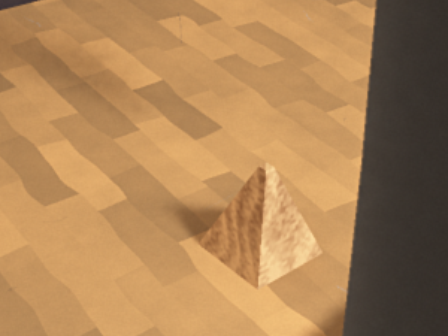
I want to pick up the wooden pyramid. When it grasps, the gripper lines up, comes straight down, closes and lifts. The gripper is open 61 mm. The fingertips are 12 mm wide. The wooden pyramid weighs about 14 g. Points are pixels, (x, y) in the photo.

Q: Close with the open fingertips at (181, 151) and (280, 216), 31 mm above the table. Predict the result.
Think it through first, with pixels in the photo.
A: Way in: clear.
The fingers overlap it by 12 mm from their tips.
Width at the pads: 13 mm
Once gripped, the pads press on it about 20° from head-on.
Weight: about 14 g
Center of mass: (261, 226), 4 mm horizontally from the middle of where it's gripped
The pads can hold that.
Answer: It's held firmly, and lifts cleanly.
